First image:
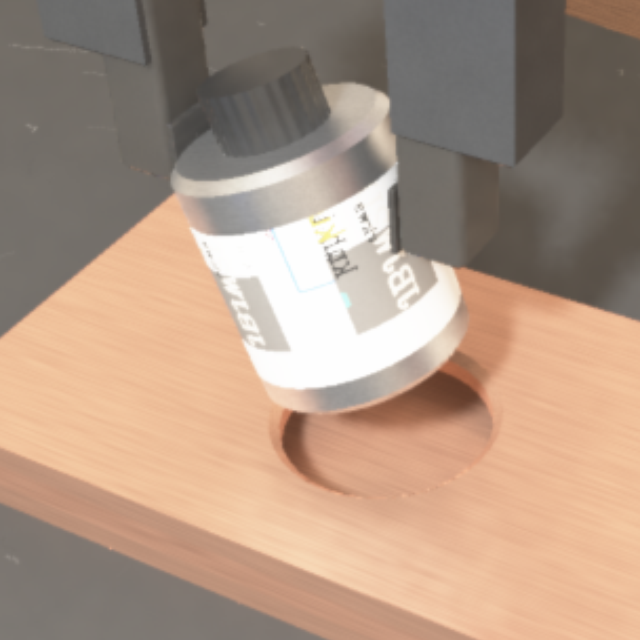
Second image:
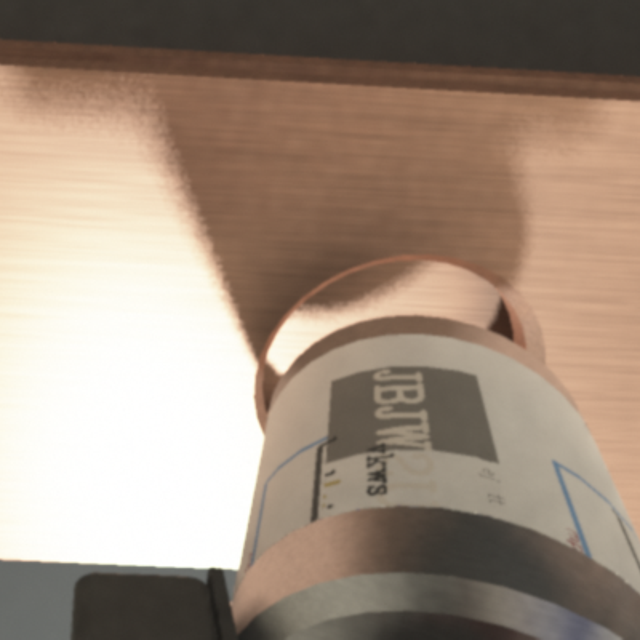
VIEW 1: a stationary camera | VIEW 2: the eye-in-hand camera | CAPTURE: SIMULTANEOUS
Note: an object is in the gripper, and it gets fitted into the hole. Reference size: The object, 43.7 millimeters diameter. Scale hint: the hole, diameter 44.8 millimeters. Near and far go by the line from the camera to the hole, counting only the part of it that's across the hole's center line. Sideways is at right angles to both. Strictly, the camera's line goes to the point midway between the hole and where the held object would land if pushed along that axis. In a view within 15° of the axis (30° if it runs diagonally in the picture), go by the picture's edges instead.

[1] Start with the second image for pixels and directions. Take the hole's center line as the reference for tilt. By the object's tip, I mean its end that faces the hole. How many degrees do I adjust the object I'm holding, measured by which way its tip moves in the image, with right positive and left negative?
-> -14.7°

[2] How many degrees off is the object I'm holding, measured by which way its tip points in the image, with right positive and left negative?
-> 14.7°

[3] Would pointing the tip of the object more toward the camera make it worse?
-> No

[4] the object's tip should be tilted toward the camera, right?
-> yes

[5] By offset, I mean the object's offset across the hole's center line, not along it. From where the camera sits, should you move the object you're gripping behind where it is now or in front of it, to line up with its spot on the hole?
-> Behind

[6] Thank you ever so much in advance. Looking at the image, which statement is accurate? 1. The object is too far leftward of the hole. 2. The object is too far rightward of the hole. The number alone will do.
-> 1
